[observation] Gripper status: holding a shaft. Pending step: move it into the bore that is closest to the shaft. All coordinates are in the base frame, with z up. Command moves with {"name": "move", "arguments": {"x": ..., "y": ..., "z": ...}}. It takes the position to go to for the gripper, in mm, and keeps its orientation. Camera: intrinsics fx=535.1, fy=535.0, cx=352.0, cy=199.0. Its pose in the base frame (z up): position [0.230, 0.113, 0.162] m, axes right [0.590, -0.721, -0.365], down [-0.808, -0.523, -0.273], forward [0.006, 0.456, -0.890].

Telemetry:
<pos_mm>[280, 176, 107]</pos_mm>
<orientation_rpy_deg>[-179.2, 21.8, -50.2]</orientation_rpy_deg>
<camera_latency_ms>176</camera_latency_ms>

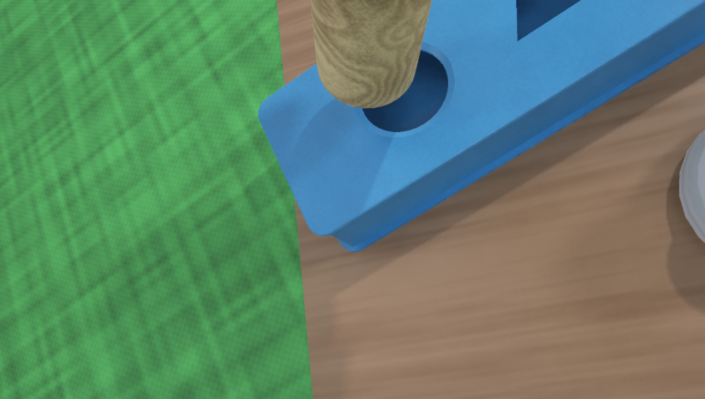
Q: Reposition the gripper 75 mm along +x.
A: {"name": "move", "arguments": {"x": 355, "y": 176, "z": 107}}
